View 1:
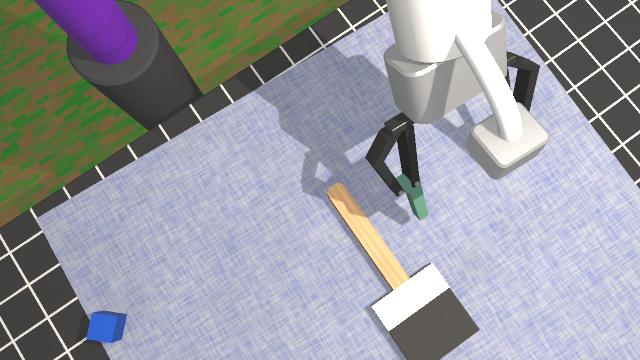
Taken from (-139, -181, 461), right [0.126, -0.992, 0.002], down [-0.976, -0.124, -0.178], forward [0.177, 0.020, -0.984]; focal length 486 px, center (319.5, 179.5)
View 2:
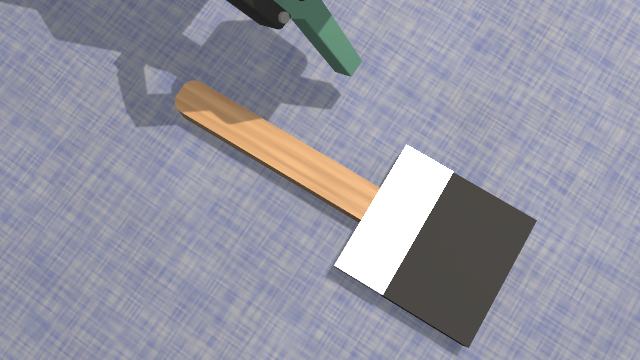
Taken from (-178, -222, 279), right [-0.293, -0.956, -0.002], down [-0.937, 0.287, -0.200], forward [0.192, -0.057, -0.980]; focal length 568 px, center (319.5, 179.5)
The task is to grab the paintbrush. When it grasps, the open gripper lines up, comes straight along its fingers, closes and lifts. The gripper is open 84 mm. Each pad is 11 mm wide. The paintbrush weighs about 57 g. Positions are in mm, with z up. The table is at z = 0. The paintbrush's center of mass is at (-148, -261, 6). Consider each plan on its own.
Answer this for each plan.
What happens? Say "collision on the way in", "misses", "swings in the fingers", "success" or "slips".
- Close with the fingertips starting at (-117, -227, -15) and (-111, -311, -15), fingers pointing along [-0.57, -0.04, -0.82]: collision on the way in
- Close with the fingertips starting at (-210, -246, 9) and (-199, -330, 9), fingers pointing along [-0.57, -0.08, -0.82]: slips
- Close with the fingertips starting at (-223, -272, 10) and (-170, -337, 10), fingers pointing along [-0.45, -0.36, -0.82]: success
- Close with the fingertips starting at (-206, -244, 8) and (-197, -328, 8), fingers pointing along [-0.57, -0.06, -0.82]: slips
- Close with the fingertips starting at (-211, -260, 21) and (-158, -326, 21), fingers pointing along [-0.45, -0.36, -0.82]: misses
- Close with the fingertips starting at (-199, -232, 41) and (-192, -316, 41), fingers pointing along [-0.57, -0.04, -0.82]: misses
